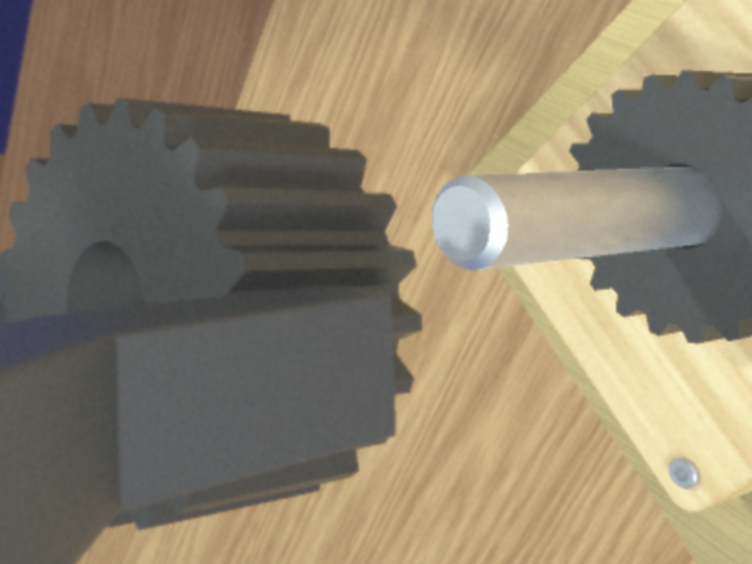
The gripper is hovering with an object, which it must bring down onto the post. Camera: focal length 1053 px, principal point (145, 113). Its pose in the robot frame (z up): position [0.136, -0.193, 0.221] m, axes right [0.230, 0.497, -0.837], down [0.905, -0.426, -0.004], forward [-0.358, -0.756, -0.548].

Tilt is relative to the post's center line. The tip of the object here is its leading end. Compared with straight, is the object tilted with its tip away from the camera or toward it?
It's tilted with its tip away from the camera.

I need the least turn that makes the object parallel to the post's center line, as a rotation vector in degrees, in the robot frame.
[6, 1, 0]

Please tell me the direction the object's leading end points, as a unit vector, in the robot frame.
[0.02, -0.10, -0.99]

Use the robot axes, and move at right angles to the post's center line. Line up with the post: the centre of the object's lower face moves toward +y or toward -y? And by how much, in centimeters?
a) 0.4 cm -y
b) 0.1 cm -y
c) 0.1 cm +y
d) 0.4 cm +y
d

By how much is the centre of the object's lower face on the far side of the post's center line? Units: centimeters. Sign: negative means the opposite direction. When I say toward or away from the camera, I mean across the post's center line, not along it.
0.2

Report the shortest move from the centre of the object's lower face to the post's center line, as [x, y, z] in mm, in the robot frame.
[-5.4, 3.7, 0.0]

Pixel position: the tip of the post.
(460, 223)

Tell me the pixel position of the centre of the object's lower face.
(269, 298)

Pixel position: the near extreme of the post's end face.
(490, 219)

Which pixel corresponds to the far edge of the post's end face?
(432, 226)

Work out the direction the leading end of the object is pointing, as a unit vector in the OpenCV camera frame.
[0.79, 0.07, 0.61]

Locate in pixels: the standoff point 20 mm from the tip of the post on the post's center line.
(335, 233)

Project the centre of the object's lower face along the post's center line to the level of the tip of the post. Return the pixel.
(453, 276)
